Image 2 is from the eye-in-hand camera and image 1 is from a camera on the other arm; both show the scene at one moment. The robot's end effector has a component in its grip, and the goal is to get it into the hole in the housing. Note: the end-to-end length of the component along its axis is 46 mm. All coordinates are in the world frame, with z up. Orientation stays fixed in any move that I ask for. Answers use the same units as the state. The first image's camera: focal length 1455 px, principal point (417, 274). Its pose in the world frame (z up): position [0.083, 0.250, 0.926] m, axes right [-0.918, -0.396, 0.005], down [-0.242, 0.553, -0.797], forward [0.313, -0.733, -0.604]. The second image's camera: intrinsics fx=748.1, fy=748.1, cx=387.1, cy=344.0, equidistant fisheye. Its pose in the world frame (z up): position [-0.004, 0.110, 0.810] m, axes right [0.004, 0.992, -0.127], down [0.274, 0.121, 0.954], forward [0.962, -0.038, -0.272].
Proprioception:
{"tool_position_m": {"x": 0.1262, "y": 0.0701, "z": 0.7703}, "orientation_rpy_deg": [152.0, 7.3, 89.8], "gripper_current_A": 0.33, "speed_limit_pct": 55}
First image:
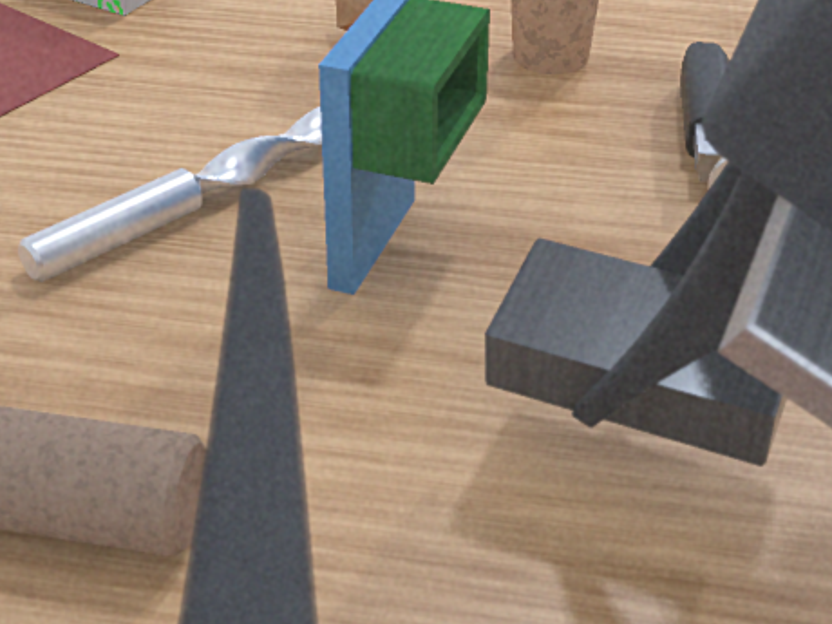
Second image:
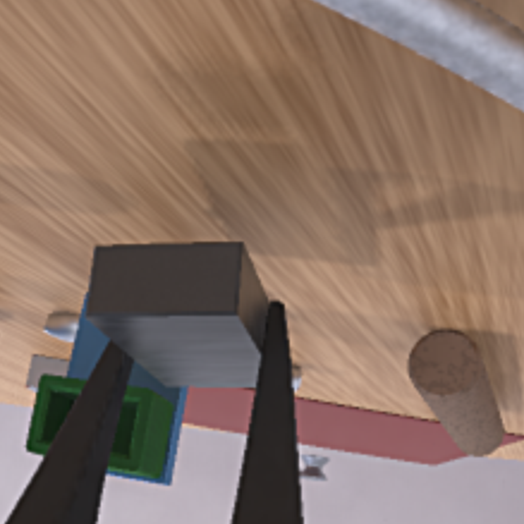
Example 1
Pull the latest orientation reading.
[152.0, 7.3, 89.8]
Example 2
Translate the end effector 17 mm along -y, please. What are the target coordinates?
{"x": 0.1262, "y": 0.0531, "z": 0.7703}
